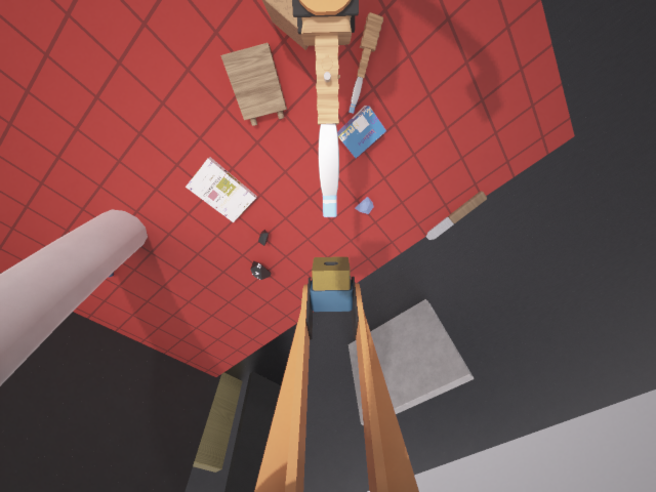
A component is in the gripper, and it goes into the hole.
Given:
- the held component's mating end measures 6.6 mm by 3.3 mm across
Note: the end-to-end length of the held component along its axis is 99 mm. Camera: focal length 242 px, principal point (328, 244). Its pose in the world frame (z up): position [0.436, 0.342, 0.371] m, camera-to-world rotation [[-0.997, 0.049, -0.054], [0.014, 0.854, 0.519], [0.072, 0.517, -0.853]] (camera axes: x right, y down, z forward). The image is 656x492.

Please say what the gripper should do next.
It's lined up and straight, so slide it straight in.
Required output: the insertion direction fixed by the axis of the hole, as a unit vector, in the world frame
[0.00, 0.99, 0.16]
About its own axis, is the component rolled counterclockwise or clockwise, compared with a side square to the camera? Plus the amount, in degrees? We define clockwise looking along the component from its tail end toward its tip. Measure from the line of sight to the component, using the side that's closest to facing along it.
Can't tell exactly from this view: somewhere between 21.0 degrees clockwise and 14.0 degrees counterclockwise. A closer look or another angle would help.
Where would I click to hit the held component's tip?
(330, 216)
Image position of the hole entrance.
(331, 263)
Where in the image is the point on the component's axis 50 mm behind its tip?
(327, 96)
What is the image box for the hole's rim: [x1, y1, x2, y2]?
[324, 261, 337, 265]
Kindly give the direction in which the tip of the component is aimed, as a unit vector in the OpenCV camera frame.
[0.02, 0.92, 0.38]
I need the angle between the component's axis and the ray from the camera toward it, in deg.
74.3 degrees
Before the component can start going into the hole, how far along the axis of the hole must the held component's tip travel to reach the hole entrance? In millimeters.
26 mm
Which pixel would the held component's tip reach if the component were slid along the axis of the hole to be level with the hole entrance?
(331, 263)
